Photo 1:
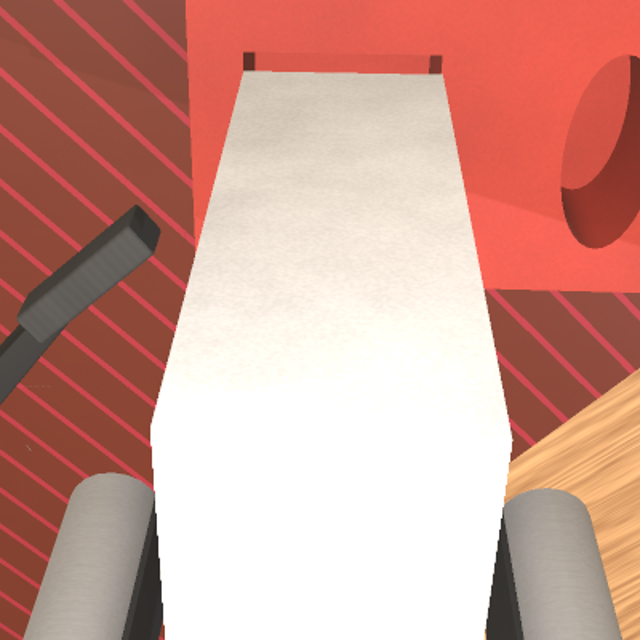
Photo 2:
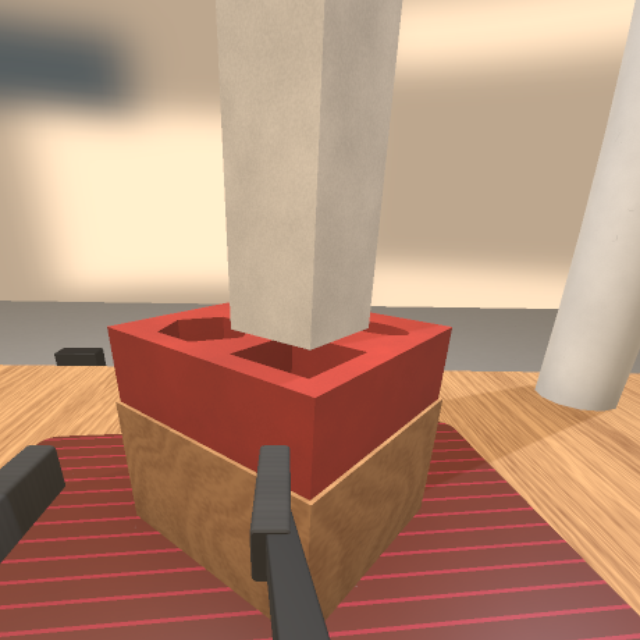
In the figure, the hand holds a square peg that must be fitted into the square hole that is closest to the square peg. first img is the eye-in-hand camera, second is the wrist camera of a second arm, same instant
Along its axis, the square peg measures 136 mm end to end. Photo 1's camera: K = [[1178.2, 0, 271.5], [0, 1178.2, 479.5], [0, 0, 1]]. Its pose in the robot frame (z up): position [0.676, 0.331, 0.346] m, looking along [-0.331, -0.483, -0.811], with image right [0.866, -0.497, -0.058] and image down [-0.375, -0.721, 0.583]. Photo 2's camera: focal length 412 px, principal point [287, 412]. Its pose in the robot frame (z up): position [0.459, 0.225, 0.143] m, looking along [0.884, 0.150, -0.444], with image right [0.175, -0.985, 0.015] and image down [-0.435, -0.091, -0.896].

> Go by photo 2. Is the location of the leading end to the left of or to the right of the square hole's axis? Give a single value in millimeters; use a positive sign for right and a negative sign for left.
0
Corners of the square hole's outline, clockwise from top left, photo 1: [243, 51], [442, 55], [427, 241], [245, 236]
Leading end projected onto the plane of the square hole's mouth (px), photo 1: [339, 151]
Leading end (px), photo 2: [300, 328]
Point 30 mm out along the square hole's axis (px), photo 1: [337, 202]
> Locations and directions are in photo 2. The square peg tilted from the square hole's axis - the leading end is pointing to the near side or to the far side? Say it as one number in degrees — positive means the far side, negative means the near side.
0
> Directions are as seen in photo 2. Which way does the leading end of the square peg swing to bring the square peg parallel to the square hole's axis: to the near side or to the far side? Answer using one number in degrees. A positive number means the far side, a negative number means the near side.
0
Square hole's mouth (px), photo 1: [339, 150]
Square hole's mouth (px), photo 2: [299, 353]
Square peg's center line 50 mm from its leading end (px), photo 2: [304, 194]
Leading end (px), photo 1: [339, 169]
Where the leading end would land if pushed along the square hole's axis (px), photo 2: [300, 353]
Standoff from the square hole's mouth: 11 mm
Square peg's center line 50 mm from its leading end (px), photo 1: [335, 269]
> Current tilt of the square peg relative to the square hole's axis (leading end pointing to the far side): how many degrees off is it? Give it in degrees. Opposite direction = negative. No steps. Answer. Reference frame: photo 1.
0
